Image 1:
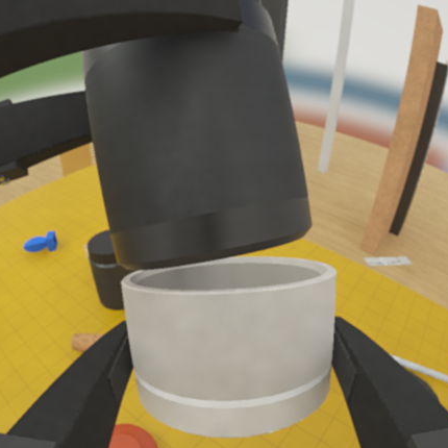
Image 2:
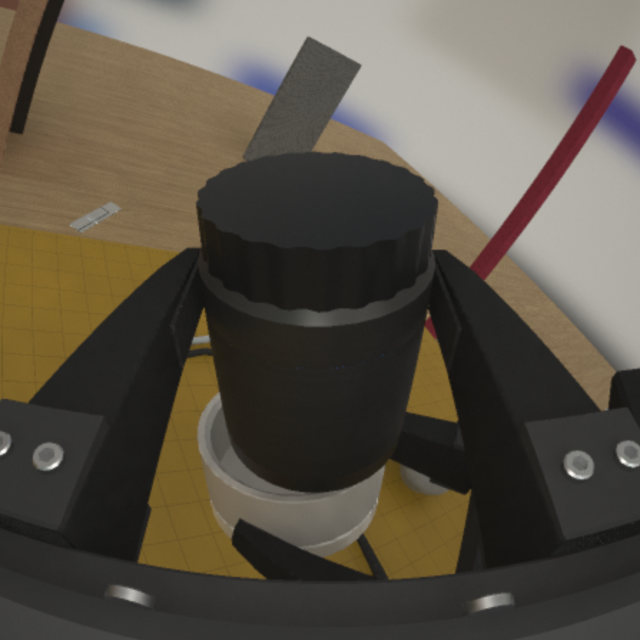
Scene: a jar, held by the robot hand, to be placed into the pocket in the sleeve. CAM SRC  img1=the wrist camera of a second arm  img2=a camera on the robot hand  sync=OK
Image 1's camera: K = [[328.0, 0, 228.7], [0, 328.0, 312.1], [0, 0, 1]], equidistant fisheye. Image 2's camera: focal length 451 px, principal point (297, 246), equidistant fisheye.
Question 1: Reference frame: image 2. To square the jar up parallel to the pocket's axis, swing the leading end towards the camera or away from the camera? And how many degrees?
8° towards
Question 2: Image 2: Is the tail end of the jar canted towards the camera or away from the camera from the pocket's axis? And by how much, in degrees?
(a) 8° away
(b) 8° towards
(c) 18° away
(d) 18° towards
b
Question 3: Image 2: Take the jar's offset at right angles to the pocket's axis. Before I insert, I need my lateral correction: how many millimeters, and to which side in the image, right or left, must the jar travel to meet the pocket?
6.2 mm, left
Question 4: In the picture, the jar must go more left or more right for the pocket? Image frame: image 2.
More left
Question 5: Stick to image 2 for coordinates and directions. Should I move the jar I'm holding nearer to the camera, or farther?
I should move it farther.
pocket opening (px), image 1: (228, 269)
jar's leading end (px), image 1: (215, 246)
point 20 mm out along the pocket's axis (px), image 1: (224, 198)
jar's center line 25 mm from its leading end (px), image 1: (197, 152)
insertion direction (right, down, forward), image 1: [0.05, 0.96, 0.28]
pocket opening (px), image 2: (293, 425)
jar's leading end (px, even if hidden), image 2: (314, 422)
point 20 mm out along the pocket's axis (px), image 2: (293, 376)
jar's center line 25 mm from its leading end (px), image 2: (315, 362)
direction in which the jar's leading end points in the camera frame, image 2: [0.01, 0.87, 0.50]
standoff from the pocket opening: 7.2 mm
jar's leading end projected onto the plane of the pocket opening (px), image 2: (313, 438)
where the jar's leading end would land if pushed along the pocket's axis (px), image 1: (216, 274)
